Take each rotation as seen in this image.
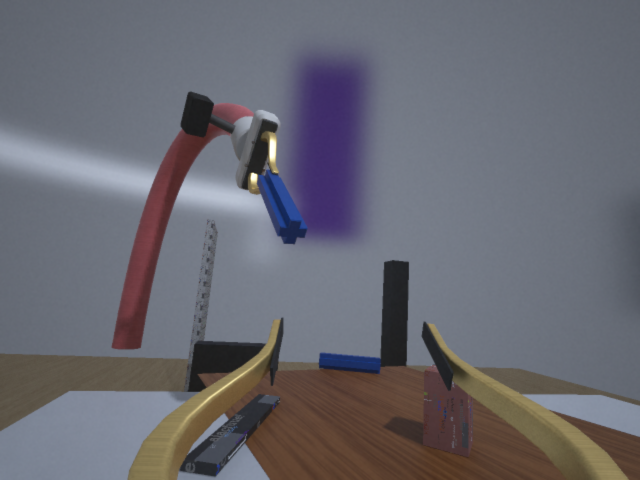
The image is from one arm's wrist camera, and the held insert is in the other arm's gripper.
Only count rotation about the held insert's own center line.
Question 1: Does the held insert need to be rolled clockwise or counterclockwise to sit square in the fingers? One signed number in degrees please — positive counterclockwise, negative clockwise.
-7
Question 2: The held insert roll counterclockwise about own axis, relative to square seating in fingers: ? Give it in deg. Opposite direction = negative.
+7
